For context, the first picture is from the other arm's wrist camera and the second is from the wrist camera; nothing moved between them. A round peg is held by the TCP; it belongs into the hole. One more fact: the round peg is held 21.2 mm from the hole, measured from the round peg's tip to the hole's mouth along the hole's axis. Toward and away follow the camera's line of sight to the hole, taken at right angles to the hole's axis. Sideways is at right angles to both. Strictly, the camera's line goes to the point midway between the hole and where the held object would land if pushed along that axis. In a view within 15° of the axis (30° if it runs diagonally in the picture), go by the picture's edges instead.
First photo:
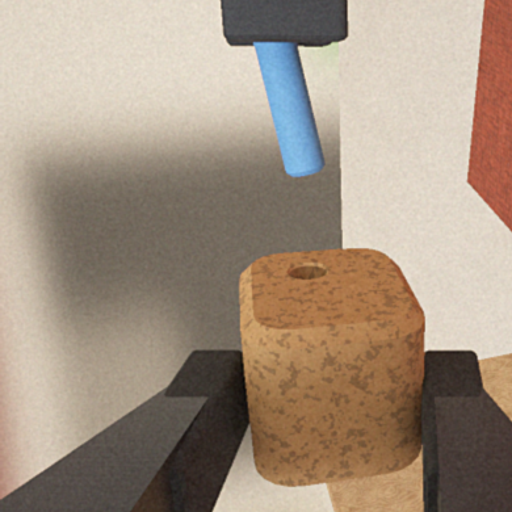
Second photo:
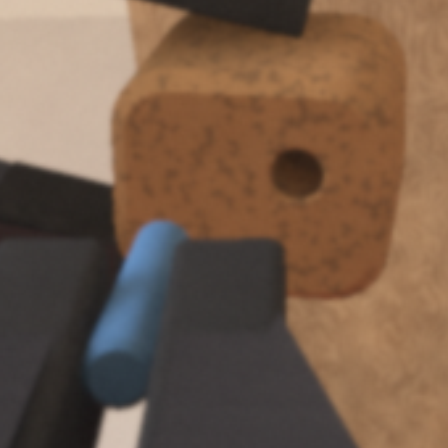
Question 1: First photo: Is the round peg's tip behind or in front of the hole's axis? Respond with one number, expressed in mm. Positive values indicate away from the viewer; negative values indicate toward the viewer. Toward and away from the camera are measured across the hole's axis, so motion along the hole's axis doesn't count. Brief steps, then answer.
The first photo: leading end at (307, 172), hole at (308, 270)
The second photo: leading end at (163, 246), hole at (296, 175)
Let g be the gap along the axis, d the offset away from the first photo's camera, and s the offset to the right in the first photo
s ≈ 0.6 mm
In the first photo it looks 14.8 mm out along the axis: 0.91 g + 0.41 d = 14.8
In the second photo it looks -10.6 mm across the axis (right is positive): 0.97 d + 0.25 s = -10.6
Solving: g = 21.3 mm, d = -11.1 mm
Answer: -11.1

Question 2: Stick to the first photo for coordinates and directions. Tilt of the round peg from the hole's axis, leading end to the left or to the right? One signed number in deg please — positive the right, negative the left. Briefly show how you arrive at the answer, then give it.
Leading end at (307, 172)
10 mm back along its center line: (290, 105)
If it were straight, that would be at (303, 105)
The difference has a component of 13.0 px to the left
At about 6.94 px/mm, that's 13.0 / 6.94 = 1.9 mm
Its back end leans asin(1.9 / 10) = 11° that way, so its leading end points to the right
Answer: 11

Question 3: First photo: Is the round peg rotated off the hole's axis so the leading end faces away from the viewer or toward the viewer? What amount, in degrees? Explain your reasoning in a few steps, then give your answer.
If it were straight, the round peg would be seen about 74° from end-on
It's seen about 82° from end-on
Its back end leans 82 - 74 = 8° away from the viewer, so its leading end points toward the viewer
Answer: Toward, 8°
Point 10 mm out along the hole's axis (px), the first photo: (305, 217)
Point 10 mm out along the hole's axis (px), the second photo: (283, 210)
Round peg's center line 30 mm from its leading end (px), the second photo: (128, 345)
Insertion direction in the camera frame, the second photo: [0.14, -0.31, 0.94]
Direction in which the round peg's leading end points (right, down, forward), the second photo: [0.00, -0.14, 0.99]
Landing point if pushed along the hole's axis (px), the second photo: (205, 169)
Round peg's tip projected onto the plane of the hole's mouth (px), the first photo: (313, 298)
